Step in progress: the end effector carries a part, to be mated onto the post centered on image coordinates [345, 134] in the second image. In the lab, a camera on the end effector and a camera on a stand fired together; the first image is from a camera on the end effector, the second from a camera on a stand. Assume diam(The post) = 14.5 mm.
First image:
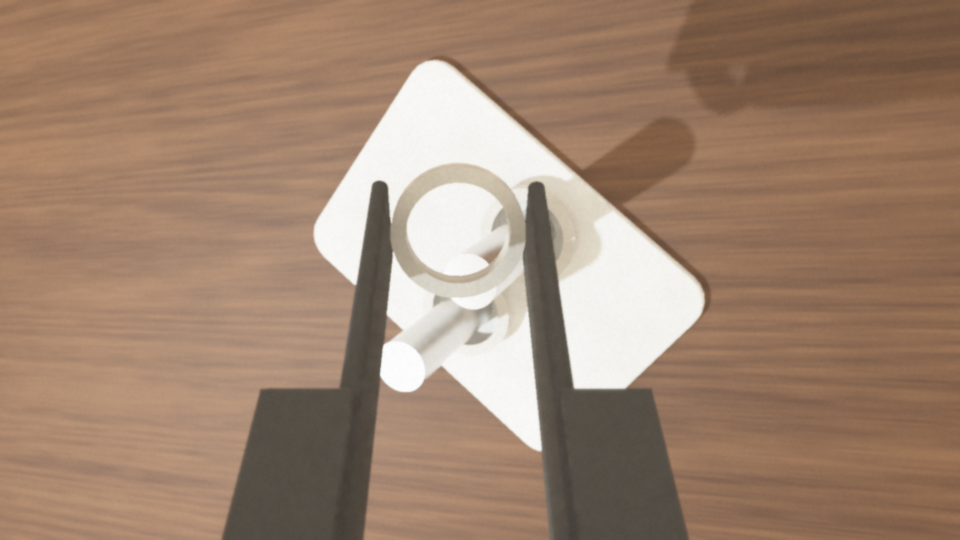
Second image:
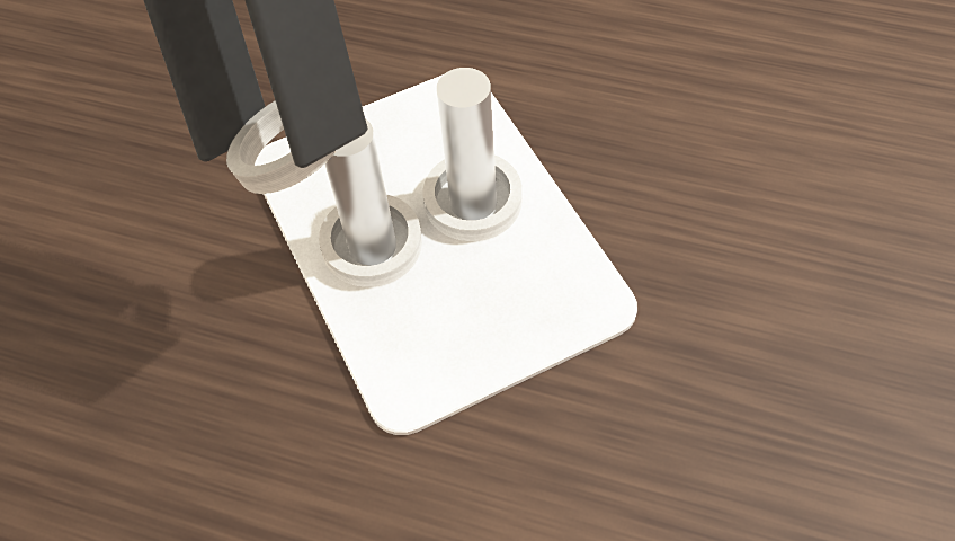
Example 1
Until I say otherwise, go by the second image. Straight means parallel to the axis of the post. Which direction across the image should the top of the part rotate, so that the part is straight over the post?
Right
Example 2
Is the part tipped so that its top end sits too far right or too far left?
left
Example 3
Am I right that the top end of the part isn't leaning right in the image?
Yes
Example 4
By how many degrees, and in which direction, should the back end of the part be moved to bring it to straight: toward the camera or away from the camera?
18°, toward the camera
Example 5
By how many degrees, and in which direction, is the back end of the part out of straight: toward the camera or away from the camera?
18°, away from the camera
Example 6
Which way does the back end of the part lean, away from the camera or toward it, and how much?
Away from the camera, 18 degrees.
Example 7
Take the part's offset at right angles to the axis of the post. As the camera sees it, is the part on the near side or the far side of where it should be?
the near side
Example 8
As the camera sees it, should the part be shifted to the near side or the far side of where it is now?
the far side
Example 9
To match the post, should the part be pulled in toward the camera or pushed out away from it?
Pushed out
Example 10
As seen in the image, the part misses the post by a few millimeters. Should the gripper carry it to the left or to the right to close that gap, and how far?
To the right, 13.2 mm
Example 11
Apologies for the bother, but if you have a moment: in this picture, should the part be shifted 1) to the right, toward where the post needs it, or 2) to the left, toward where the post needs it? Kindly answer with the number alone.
1
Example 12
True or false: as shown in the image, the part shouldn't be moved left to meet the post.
True
